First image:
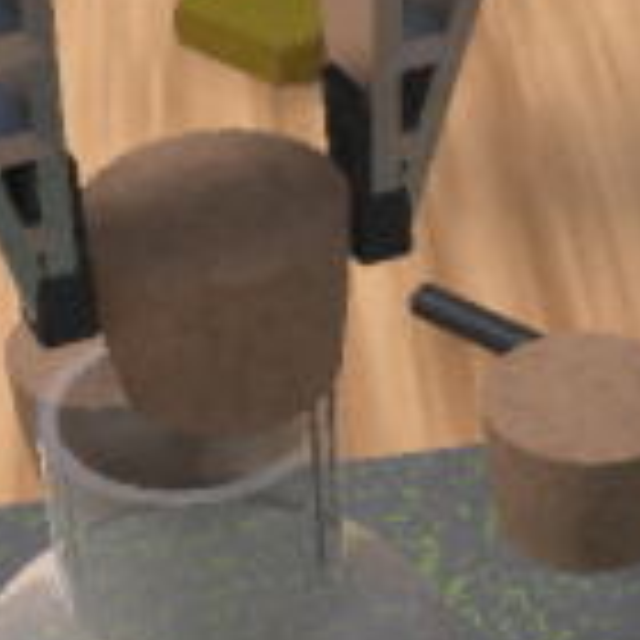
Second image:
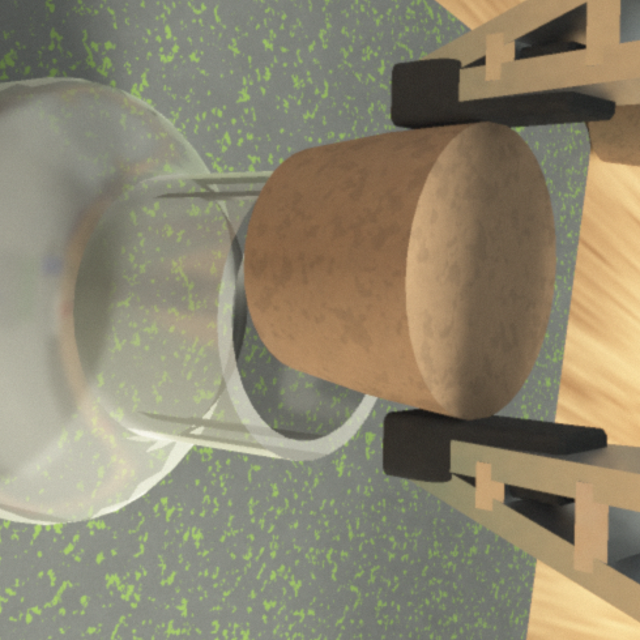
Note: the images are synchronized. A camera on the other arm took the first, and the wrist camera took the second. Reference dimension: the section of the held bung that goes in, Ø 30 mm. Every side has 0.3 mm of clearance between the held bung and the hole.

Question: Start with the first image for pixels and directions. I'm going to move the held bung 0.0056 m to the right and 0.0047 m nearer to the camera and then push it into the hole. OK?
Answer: Not yet. That move goes the wrong way. Swing the held bung's back end 2 degrees to the right, pivoting on its leading end. Shift the held bung 0.0056 m to the left and 0.0047 m nearer to the camera. Then slide it straight in.
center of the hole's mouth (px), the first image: (186, 408)
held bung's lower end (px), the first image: (230, 365)
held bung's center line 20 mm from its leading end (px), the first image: (213, 226)
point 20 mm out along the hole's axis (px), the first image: (173, 267)
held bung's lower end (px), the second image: (317, 259)
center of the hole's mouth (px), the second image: (315, 315)
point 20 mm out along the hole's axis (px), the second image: (458, 323)
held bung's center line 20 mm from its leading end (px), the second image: (464, 270)
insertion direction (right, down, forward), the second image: [-0.77, -0.02, 0.63]
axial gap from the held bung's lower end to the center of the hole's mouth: 0.0022 m
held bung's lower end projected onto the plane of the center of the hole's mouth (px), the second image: (302, 259)
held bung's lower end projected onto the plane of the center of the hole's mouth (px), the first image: (231, 380)

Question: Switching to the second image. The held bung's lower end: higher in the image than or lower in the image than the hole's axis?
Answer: higher

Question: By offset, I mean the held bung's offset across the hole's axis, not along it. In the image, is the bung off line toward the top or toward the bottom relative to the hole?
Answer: Toward the top
